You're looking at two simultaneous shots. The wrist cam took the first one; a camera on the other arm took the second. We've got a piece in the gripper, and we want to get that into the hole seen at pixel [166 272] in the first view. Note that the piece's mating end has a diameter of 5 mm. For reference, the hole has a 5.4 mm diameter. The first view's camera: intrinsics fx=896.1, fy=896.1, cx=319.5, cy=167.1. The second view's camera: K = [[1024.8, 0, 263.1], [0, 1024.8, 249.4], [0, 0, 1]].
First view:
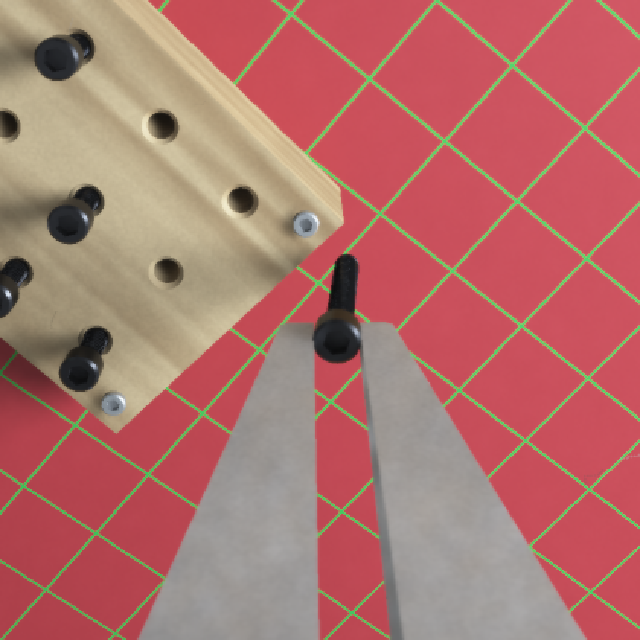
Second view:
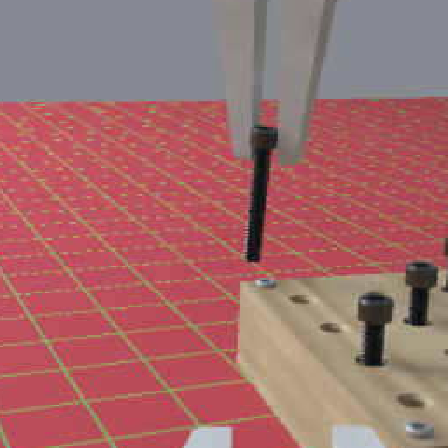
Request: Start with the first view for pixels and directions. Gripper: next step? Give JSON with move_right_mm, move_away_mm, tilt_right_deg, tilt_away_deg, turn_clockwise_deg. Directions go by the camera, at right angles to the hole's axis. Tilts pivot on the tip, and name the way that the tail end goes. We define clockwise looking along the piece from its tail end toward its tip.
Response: {"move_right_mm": -35.9, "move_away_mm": 8.8, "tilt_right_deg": 5, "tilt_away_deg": 2, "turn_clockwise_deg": 0}
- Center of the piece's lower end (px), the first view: [346, 265]
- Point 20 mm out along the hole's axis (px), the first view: [149, 315]
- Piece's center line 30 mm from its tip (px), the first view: [338, 324]
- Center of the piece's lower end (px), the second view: [252, 260]
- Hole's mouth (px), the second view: [380, 294]
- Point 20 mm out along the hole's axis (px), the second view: [386, 221]
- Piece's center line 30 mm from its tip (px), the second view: [262, 155]
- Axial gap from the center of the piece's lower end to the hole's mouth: 4.2 mm
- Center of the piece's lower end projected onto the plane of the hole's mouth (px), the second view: [251, 274]
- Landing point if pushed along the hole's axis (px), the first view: [345, 257]
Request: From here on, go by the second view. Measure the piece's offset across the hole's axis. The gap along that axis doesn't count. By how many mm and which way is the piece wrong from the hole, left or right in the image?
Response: 35.2 mm left
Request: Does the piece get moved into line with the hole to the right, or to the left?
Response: right
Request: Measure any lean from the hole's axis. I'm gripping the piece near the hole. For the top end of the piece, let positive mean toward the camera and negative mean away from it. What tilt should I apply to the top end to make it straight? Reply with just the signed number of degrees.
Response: -5
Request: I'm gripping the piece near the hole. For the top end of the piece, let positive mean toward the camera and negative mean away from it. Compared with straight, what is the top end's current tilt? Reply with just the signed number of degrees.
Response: 5
